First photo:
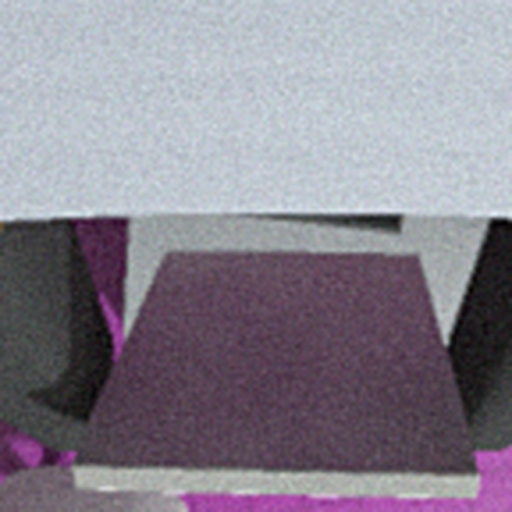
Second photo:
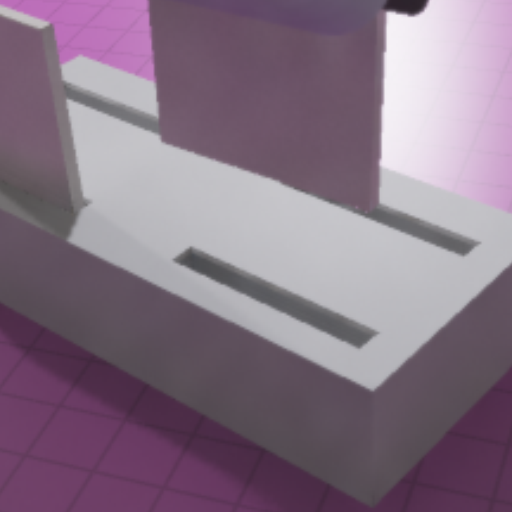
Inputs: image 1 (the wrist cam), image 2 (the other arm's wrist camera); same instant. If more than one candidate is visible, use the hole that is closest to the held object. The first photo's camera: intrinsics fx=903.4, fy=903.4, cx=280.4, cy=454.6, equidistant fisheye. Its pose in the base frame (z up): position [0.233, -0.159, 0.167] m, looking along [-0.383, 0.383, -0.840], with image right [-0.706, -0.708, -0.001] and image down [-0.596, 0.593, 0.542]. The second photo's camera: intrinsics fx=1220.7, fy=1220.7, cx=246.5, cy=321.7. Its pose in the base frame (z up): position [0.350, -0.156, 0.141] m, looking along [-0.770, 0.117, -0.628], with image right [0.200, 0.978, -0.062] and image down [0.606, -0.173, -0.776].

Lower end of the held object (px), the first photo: [292, 259]
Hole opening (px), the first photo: [288, 207]
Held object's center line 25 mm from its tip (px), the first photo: [285, 332]
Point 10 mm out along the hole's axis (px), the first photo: [288, 226]
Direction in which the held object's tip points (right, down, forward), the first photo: [0.04, -0.54, 0.84]
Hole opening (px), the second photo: [270, 294]
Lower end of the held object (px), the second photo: [265, 172]
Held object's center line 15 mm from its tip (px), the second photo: [263, 81]
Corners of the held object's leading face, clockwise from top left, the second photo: [160, 143], [171, 135], [379, 204], [369, 213]
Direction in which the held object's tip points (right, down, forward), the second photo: [0.03, 0.76, 0.65]
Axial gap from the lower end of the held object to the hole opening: 22 mm
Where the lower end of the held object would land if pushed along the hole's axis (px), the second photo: [272, 290]
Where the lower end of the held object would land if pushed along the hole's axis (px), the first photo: [290, 214]
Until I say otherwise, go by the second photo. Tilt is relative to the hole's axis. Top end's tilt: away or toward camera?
toward
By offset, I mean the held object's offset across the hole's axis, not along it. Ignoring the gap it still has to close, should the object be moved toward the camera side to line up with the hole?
Yes
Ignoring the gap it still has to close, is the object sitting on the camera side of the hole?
No
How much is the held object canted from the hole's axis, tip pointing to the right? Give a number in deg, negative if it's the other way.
-2
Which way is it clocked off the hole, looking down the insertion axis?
Counterclockwise
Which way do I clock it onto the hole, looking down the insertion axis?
Clockwise
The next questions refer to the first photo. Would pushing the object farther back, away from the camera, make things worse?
Yes
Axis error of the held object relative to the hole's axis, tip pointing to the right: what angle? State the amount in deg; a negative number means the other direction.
2
